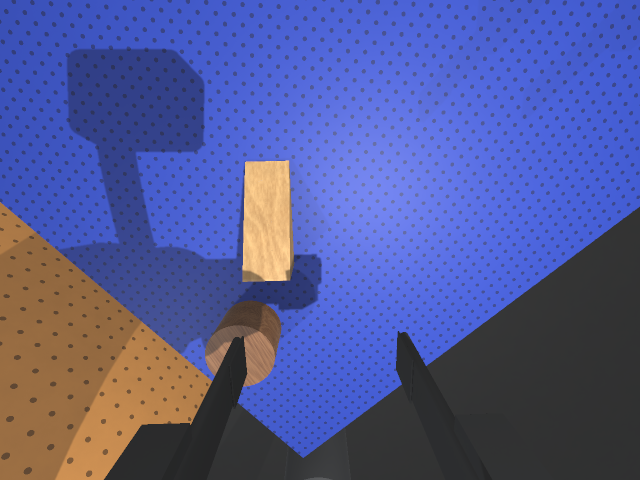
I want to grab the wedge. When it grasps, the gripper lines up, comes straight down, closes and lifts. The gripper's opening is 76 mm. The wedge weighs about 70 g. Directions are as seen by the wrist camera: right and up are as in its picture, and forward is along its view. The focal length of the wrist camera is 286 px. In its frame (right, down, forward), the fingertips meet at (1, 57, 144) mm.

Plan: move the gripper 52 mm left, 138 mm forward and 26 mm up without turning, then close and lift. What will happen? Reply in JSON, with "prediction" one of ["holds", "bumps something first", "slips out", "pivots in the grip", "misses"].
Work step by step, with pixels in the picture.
Open fingertips: (229, 272) and (306, 270)
Their height above the table: 21 mm
Way in: clear.
The fingers overlap it by 28 mm from their tips.
Width at the pads: 42 mm
Once gripped, the pads press on it head-on.
Weight: about 70 g
Center of mass: (269, 233), 35 mm horizontally from the middle of where it's gripped
The pads can hold that.
Answer: {"prediction": "holds"}
